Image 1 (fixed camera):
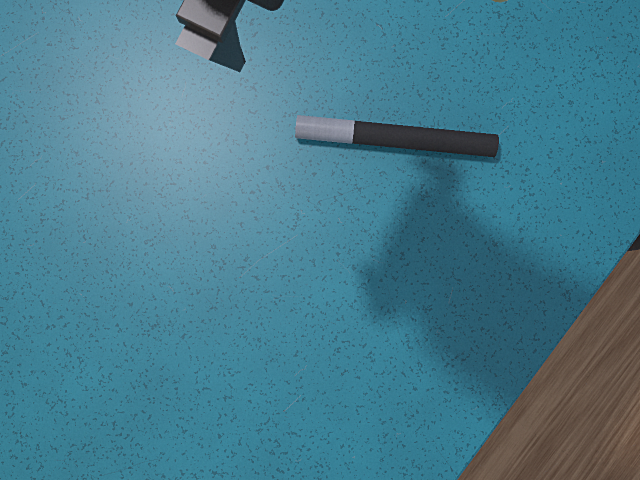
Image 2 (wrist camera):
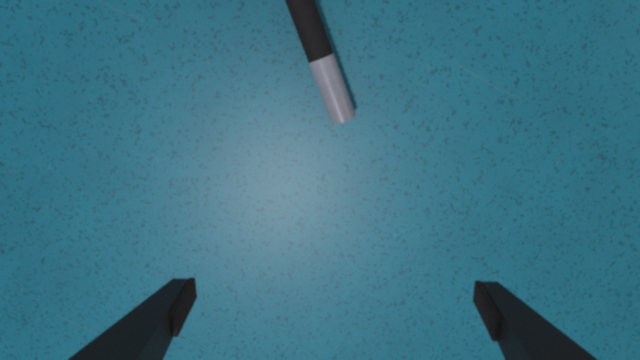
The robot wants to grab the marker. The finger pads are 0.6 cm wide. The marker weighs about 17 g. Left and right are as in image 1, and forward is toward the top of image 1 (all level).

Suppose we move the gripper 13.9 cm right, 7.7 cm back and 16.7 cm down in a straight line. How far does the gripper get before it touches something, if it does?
All the way
